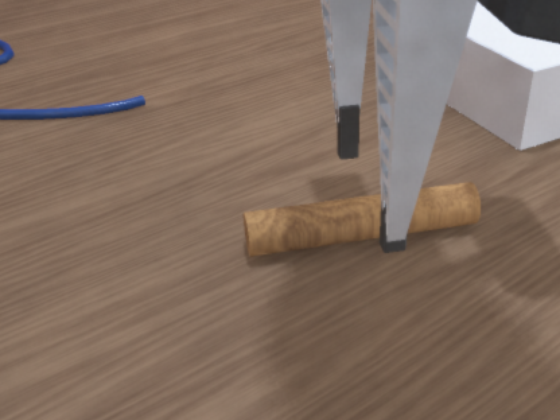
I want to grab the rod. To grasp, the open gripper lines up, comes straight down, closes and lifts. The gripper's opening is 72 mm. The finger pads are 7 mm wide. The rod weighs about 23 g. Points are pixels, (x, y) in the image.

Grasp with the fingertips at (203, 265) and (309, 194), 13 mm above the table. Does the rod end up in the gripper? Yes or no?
No
